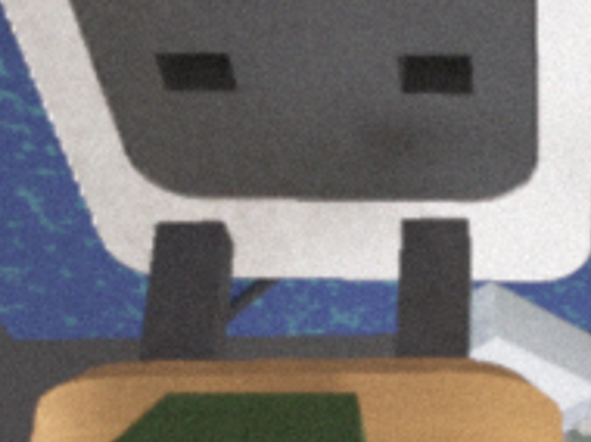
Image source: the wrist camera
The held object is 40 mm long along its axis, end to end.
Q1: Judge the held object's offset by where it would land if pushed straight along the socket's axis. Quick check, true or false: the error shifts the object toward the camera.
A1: False
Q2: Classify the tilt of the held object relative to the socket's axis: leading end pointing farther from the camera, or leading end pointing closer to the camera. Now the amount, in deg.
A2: 11° closer
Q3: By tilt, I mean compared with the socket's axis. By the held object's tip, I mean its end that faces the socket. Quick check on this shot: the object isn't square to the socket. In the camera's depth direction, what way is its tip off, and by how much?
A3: Toward the camera, 11°
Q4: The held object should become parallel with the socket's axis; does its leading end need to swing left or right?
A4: Right
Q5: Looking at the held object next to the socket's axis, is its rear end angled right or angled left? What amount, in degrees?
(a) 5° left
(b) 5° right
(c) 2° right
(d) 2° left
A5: b
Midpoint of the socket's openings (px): (316, 73)
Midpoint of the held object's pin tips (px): (316, 227)
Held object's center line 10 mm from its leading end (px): (310, 324)
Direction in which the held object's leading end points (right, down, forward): [-0.02, -0.92, 0.39]
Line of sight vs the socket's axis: 41°
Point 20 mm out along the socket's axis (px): (287, 233)
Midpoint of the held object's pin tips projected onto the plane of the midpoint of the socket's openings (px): (331, 136)
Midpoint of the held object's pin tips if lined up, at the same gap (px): (299, 165)
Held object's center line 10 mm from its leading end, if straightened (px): (302, 311)
